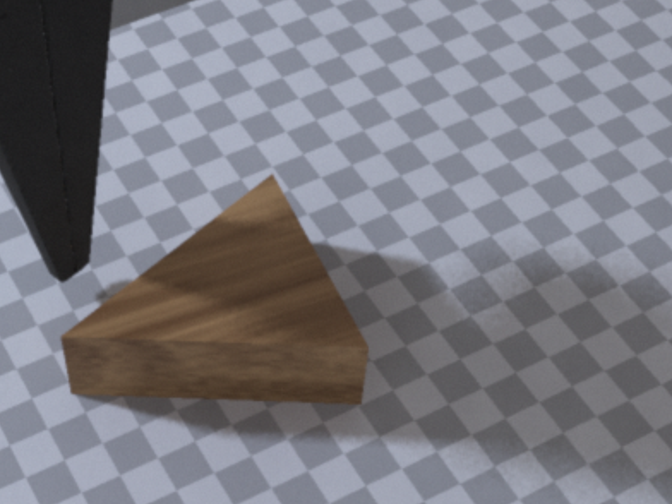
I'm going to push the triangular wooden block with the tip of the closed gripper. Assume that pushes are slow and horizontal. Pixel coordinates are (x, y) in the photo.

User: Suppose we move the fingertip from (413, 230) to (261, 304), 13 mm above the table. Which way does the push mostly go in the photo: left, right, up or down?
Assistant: left

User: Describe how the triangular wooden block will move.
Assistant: It slides along with almost no turn.
